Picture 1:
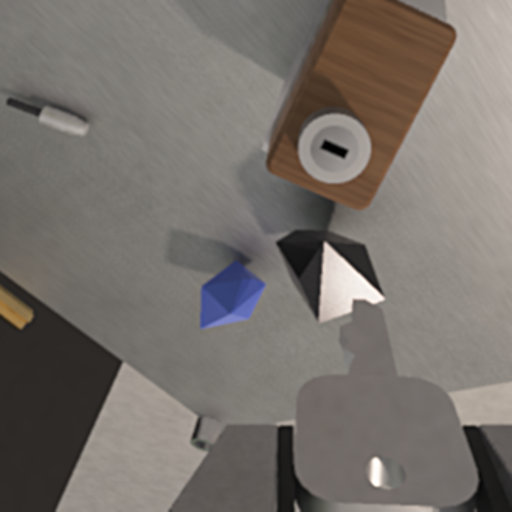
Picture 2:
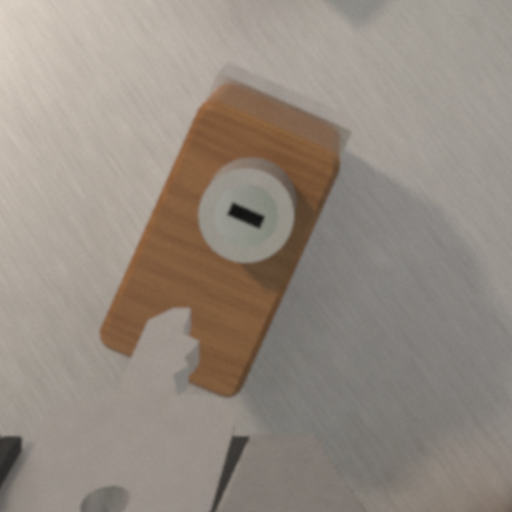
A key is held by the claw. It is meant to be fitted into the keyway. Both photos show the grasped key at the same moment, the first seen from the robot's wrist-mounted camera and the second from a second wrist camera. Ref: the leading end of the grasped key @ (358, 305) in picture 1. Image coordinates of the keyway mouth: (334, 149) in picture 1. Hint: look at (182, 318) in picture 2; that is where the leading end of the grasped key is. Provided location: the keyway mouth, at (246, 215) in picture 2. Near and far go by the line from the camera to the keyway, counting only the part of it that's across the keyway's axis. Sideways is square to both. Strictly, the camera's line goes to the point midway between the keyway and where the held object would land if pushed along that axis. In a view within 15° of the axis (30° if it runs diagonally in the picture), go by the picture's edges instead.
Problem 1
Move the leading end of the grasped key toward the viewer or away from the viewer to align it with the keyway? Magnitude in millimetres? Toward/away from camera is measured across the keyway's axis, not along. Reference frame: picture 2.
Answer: Away, 7.3 mm
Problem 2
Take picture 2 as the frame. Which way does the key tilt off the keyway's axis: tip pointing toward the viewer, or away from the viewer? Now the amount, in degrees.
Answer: Toward, 1°
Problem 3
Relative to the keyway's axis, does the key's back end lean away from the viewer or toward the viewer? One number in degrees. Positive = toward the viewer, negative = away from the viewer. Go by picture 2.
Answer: -1
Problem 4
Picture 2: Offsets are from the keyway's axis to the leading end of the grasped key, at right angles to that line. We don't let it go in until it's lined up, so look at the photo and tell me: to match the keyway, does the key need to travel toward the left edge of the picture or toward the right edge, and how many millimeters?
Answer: Toward the right edge, 3.2 mm
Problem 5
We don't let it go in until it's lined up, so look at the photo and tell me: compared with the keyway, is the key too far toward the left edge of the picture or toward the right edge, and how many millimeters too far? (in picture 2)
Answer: Toward the left edge, 3.2 mm
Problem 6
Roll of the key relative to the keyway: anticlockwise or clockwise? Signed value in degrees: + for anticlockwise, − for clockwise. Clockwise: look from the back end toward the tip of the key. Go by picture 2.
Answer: 24
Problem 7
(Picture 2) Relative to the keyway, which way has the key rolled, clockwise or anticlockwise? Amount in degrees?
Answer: Anticlockwise, 24°
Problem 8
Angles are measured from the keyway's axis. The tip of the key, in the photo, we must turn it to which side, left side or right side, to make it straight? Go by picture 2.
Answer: right
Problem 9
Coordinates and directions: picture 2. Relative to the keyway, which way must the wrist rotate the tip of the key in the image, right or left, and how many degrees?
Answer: Right, 2 degrees
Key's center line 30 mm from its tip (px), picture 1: (379, 449)
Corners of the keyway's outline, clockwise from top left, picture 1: (324, 138), (349, 149), (344, 159), (319, 148)
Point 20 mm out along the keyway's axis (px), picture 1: (339, 173)
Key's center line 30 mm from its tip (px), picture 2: (121, 482)
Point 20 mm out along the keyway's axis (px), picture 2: (232, 252)
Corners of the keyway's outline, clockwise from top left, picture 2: (232, 201), (265, 216), (259, 229), (226, 214)
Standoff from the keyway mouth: 62.8 mm
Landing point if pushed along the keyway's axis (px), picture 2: (245, 176)
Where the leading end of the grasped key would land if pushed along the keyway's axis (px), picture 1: (334, 177)
